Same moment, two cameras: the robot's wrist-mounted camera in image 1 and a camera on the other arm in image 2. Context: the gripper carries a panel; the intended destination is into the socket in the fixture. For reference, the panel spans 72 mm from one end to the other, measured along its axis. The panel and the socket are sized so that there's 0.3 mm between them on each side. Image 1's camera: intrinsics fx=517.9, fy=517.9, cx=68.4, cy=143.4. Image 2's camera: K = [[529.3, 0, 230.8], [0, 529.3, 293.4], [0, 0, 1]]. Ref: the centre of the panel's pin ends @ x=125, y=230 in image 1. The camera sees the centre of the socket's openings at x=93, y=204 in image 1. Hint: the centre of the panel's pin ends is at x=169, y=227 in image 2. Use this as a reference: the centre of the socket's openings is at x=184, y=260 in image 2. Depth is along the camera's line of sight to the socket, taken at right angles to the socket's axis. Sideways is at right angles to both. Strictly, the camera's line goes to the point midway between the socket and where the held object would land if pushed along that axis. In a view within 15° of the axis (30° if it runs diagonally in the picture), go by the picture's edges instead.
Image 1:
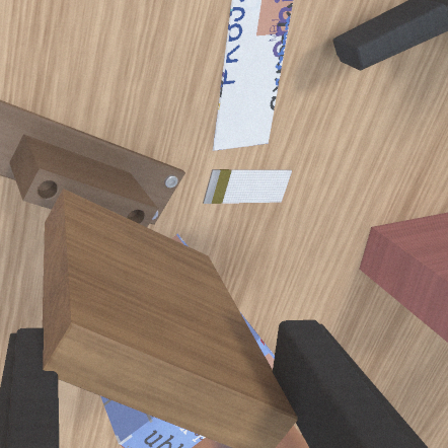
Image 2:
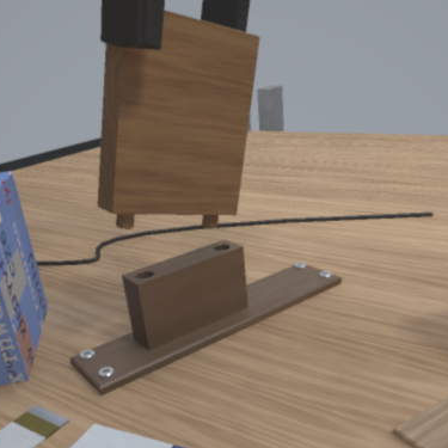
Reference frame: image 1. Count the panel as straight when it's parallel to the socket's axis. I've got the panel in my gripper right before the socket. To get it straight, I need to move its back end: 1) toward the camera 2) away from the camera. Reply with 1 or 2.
2
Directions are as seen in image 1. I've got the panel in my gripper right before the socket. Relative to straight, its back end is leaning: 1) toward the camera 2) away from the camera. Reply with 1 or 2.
1
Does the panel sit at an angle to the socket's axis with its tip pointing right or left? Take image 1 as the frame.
right
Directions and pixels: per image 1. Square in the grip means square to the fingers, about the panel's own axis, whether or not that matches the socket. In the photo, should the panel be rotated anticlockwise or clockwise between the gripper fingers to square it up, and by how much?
It should be rotated 28° anticlockwise between the fingers.
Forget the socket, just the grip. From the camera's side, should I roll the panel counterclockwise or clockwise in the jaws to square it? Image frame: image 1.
counterclockwise
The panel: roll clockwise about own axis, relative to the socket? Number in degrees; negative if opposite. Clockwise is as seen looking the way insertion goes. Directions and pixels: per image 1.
1
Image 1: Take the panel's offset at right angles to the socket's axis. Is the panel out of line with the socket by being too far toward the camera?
No
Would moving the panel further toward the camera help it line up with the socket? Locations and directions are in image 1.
Yes
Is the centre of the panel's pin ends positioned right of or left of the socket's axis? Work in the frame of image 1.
right
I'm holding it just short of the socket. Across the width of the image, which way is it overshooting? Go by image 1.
To the right.
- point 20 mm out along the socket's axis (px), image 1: x=112, y=236
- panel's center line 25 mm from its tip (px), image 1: x=137, y=270
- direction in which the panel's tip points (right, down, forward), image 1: [-0.03, -0.31, 0.95]
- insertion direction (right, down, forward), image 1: [-0.26, -0.41, 0.87]
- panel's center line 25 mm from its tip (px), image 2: x=175, y=160
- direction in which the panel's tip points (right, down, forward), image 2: [-0.13, 0.95, 0.29]
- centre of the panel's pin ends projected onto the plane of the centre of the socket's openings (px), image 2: x=174, y=265
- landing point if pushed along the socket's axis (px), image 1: x=109, y=205
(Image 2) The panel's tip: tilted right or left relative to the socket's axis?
left
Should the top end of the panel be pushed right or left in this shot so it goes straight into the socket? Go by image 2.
Left.
